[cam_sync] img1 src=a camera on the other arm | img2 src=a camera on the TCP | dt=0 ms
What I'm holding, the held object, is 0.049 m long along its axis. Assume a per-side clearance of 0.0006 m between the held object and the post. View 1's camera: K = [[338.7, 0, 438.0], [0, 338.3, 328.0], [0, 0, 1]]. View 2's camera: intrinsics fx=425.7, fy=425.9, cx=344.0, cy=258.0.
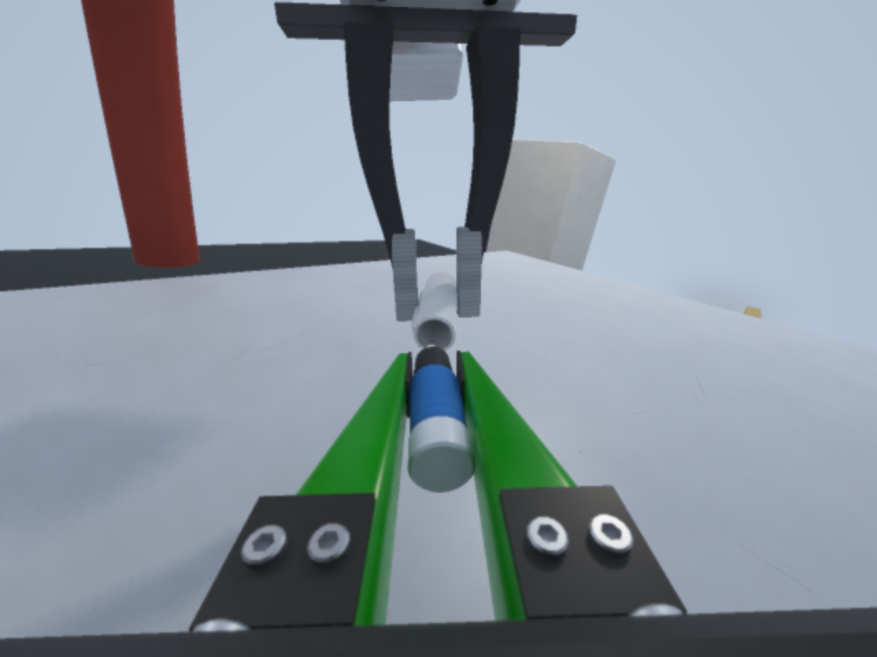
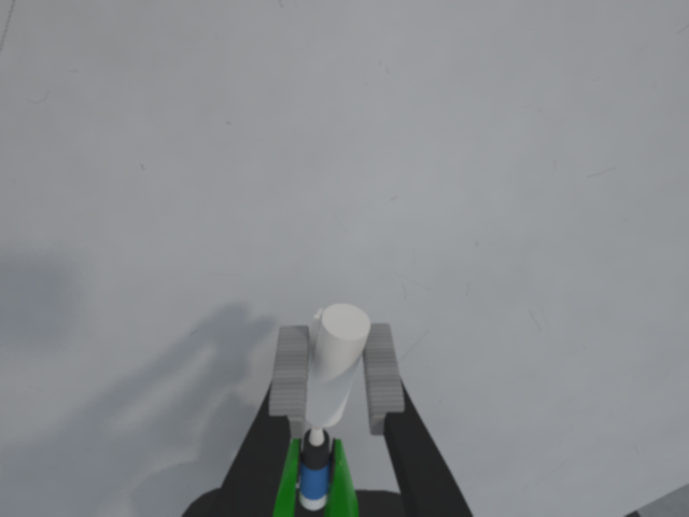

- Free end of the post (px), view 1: (431, 349)
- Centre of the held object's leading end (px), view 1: (434, 335)
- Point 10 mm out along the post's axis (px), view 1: (430, 336)
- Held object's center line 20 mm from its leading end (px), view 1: (437, 312)
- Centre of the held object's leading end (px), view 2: (322, 408)
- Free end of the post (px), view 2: (317, 426)
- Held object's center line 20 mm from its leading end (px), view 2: (331, 376)
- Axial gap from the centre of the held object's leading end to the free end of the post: 11 mm
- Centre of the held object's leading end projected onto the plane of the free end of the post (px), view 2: (321, 426)
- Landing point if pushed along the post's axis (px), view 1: (436, 349)

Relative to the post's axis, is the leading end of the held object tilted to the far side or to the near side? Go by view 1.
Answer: Far side

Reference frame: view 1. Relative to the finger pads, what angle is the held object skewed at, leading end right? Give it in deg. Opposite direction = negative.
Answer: -11

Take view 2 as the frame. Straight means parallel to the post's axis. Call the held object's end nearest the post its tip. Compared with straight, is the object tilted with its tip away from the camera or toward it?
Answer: It's tilted with its tip away from the camera.

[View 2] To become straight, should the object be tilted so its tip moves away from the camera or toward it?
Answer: It should be tilted so its tip moves toward the camera.

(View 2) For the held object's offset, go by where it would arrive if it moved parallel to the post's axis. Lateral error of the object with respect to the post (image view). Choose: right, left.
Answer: Right

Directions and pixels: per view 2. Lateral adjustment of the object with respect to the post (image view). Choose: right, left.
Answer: Left
